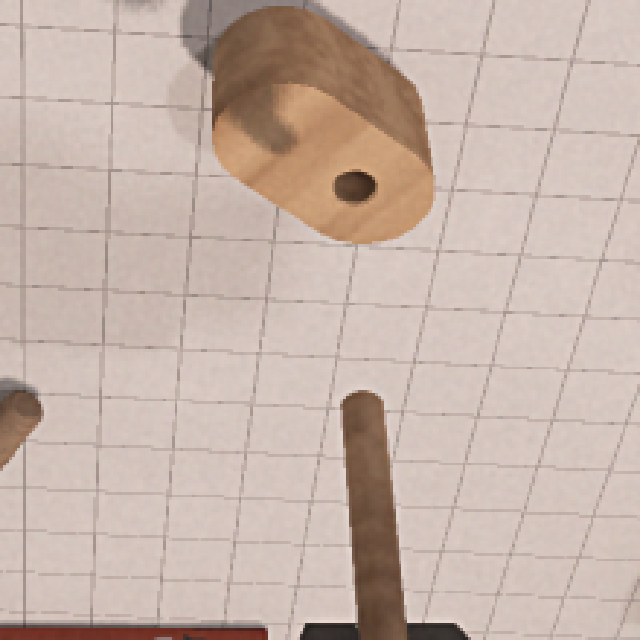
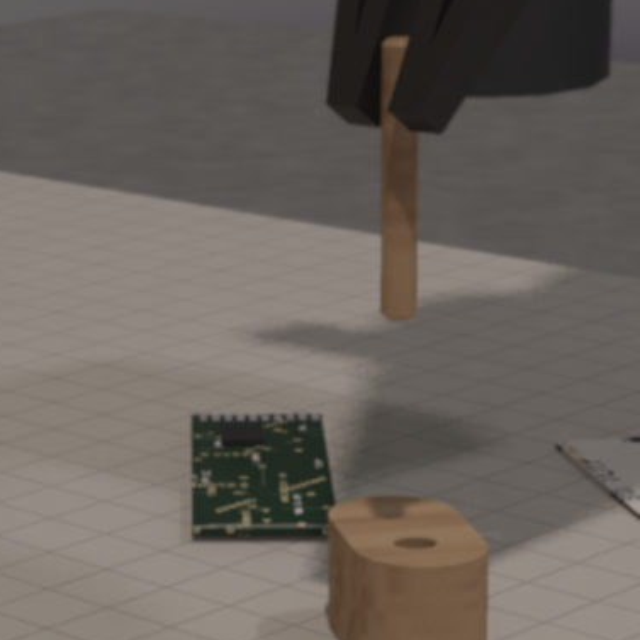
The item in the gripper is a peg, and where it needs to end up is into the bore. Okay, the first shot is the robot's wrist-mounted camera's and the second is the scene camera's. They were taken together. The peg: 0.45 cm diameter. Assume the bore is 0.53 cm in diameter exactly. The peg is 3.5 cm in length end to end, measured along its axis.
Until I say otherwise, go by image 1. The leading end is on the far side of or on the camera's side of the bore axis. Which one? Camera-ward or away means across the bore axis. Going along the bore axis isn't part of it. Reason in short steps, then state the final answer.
Image 1: leading end at (361, 399), bore at (354, 188)
Image 2: leading end at (398, 318), bore at (414, 541)
Let g be the gap along the axis, d the offset away from image 1's camera, and s the offset to the right in image 1
s ≈ -1.4 mm
In image 1 it looks 21.8 mm out along the axis: 0.69 g + 0.73 d = 21.8
In image 2 it looks 27.8 mm out along the axis: 0.95 g - 0.27 d - 0.14 s = 27.8
Solving: g = 29.6 mm, d = 1.9 mm
Final answer: far side

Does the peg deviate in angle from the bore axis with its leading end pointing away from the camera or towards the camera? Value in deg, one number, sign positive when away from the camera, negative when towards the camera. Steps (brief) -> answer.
If it were straight, the peg would be seen about 51° from end-on
It's seen about 51° from end-on
Its tail end leans 51 - 51 = 0°
Final answer: 0

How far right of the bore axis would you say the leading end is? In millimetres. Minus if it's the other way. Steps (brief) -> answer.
Leading end at (361, 399), bore at (354, 188)
Gap along the axis ≈ 29.6 mm
Pushed straight in, it lands at (344, 201)
Its miss has a component of 11.5 px left
Scale that way ≈ 8.25 px/mm
Offset = 11.5 / 8.25 = 1.4 mm
Final answer: -1.4

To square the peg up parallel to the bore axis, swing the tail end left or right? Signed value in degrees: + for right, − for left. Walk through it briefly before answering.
Leading end at (361, 399)
20 mm back along its center line: (377, 575)
If it were straight, that would be at (377, 575)
The difference has a component of 0.0 px right
At about 10.77 px/mm, that's 0.0 / 10.77 = 0.0 mm
Its tail end leans asin(0.0 / 20) = 0° that way
Final answer: 0
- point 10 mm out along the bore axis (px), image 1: (360, 248)
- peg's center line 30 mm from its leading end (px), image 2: (400, 79)
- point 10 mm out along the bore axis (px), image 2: (415, 466)
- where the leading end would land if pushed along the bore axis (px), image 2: (397, 544)
